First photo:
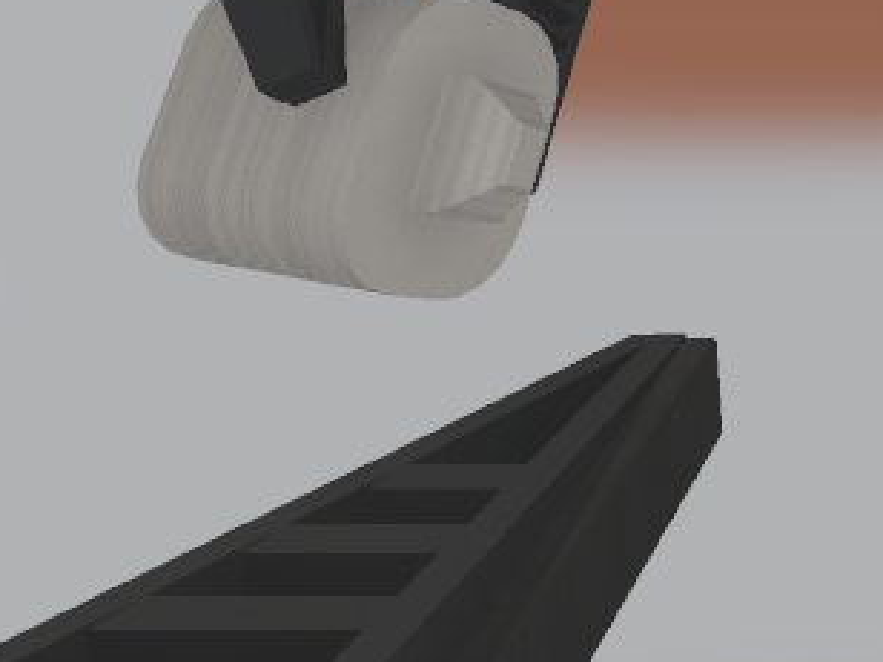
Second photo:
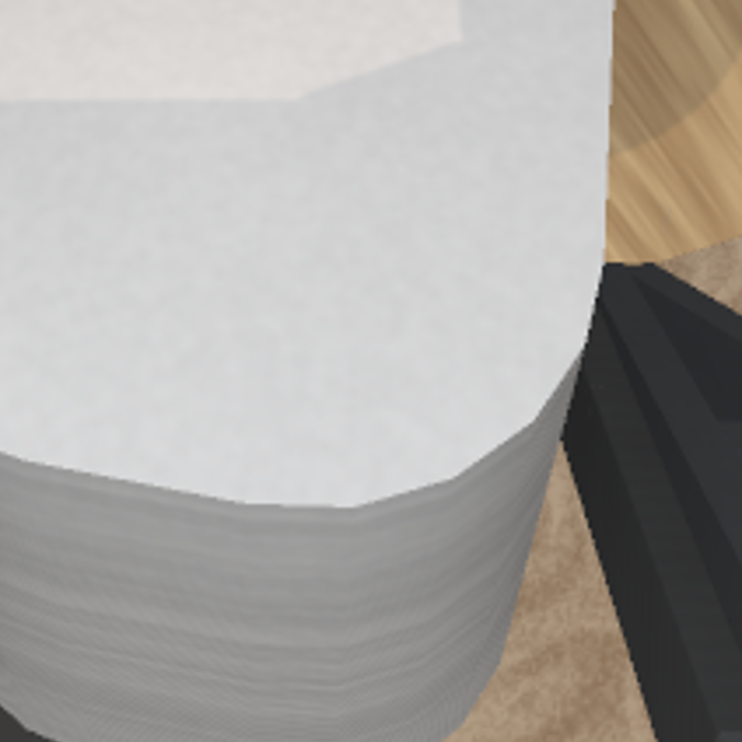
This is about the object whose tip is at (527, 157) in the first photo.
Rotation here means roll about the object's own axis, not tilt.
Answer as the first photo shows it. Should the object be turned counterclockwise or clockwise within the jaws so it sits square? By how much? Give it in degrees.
Clockwise, 11°
